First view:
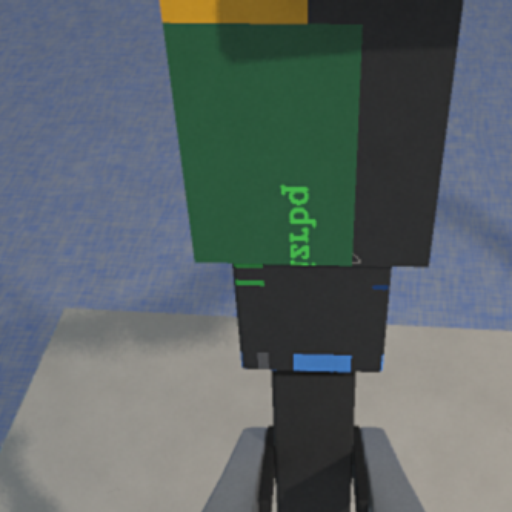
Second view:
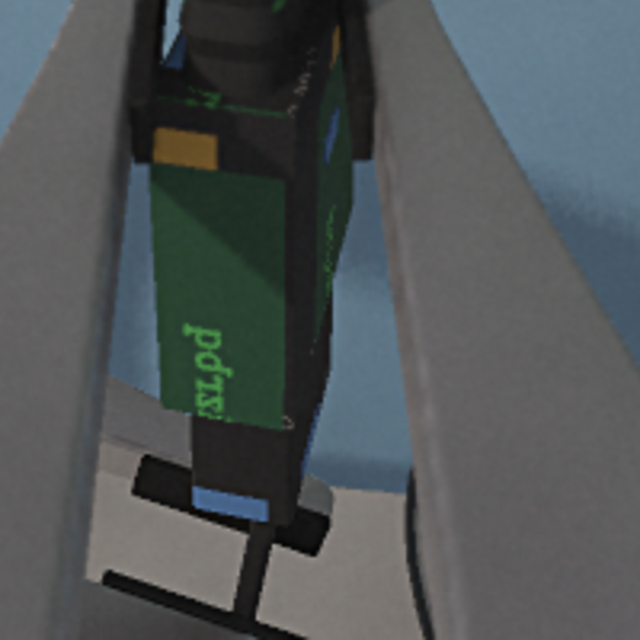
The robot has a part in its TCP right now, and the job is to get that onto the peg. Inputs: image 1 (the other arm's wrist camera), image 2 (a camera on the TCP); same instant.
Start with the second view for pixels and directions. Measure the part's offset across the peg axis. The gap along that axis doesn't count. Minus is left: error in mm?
-2.3 mm
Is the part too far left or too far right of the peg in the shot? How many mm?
Left, 2.3 mm
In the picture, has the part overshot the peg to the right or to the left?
It has overshot to the left.
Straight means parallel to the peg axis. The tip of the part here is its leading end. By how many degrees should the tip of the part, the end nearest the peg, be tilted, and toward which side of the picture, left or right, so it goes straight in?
8° to the left
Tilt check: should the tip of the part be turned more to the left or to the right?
left
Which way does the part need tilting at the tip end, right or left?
Left
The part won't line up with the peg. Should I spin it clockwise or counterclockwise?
Spin it 2° counterclockwise.
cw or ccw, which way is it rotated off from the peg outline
cw
